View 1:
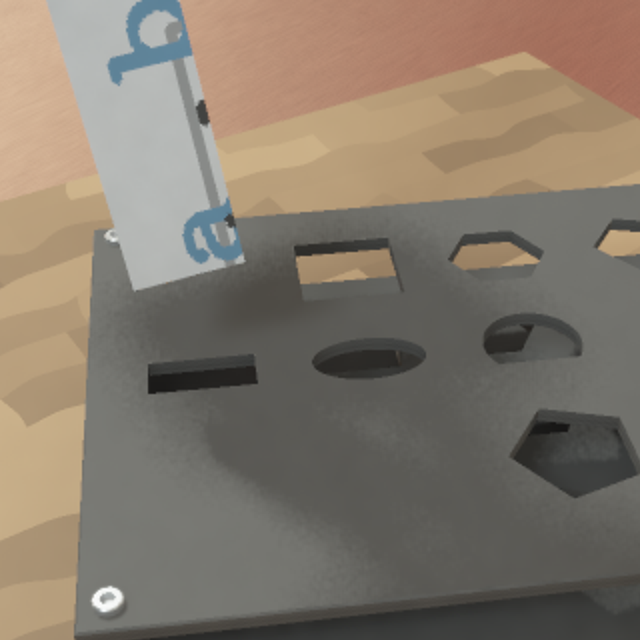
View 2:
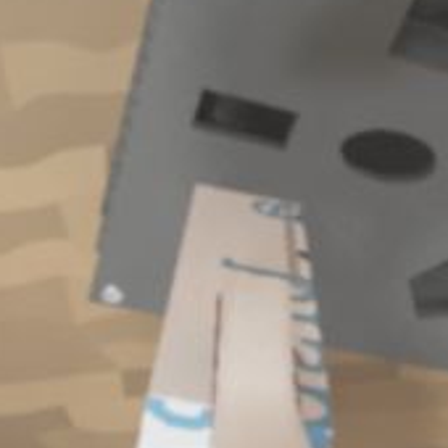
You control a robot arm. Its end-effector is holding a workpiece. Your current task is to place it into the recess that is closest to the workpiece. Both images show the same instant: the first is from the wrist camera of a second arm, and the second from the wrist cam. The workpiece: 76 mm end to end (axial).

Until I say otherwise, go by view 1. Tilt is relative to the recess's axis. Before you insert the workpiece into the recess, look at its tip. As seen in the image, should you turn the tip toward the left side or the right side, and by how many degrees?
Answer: The left side, 8 degrees
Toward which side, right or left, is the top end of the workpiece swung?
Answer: left
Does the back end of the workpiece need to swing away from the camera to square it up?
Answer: No
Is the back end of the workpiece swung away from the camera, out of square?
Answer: Yes
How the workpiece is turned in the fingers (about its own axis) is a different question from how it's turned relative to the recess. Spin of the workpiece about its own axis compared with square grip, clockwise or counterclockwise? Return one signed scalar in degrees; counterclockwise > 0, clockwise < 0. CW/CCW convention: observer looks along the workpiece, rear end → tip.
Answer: 1
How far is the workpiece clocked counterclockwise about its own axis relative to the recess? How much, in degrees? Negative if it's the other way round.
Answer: 6
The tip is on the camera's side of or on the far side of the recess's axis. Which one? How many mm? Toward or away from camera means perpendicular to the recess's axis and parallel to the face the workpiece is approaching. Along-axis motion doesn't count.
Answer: 4 mm to the camera's side
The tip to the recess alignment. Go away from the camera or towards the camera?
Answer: away
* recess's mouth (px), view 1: (202, 373)
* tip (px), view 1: (188, 270)
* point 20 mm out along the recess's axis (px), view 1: (191, 290)
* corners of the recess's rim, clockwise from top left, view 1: (147, 363), (254, 353), (258, 383), (148, 394)
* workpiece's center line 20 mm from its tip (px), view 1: (157, 160)
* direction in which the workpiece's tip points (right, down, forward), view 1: [0.20, 0.86, 0.46]
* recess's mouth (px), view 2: (245, 120)
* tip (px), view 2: (243, 214)
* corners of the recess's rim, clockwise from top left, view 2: (202, 87), (300, 113), (284, 151), (190, 127)
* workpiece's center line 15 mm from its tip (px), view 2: (242, 242)
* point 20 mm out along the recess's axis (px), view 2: (249, 175)
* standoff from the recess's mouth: 27 mm
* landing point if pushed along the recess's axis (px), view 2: (238, 137)
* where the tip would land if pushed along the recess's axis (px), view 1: (203, 387)
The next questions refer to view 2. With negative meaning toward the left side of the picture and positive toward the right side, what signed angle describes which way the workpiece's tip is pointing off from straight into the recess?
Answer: +2°
